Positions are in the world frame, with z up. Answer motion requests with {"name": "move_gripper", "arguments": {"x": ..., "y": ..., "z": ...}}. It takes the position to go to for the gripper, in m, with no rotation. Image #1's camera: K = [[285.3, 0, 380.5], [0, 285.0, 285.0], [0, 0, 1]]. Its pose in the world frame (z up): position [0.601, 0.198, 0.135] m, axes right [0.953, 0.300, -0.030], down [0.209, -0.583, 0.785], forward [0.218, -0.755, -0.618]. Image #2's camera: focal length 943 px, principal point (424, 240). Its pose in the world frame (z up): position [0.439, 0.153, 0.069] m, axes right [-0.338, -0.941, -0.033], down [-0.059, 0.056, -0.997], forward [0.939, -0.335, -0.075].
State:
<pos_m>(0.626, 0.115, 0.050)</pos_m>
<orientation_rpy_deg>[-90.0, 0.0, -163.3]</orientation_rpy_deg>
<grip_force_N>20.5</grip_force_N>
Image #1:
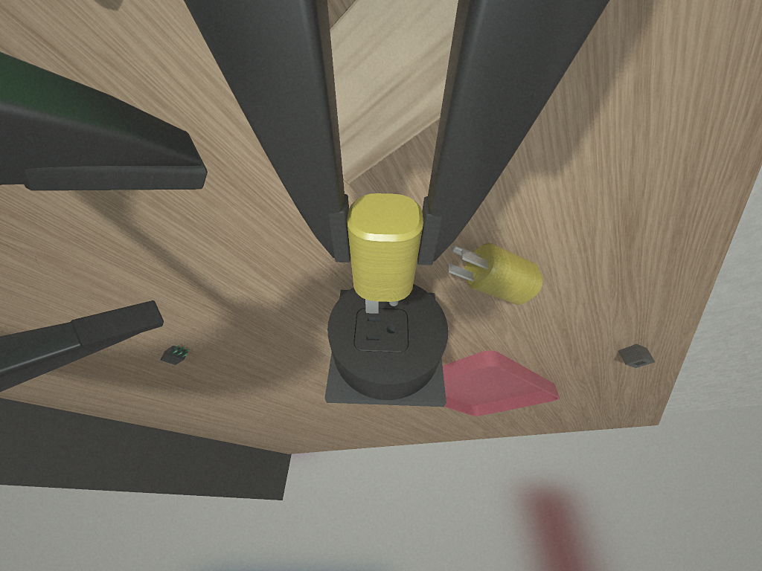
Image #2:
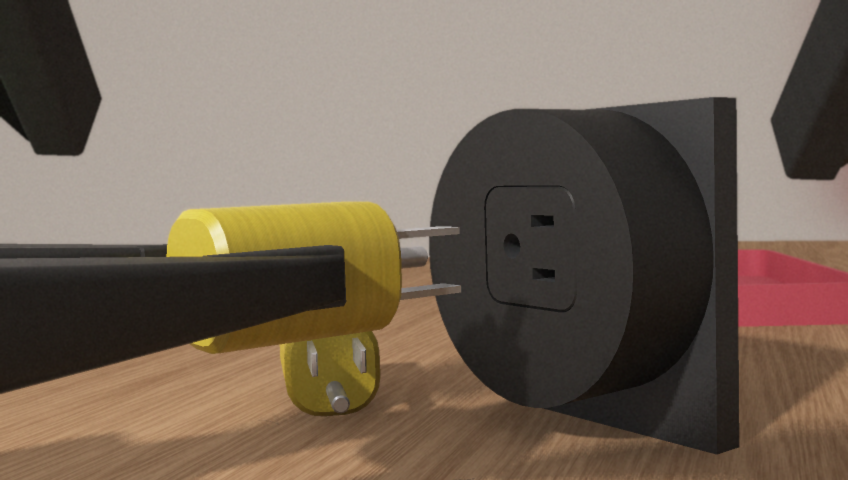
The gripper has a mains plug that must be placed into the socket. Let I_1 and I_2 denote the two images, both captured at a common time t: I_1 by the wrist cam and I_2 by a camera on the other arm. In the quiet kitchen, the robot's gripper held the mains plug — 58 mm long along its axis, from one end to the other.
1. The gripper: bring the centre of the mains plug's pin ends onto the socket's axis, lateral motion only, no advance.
{"name": "move_gripper", "arguments": {"x": 0.626, "y": 0.115, "z": 0.050}}

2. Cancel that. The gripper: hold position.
{"name": "move_gripper", "arguments": {"x": 0.626, "y": 0.115, "z": 0.050}}
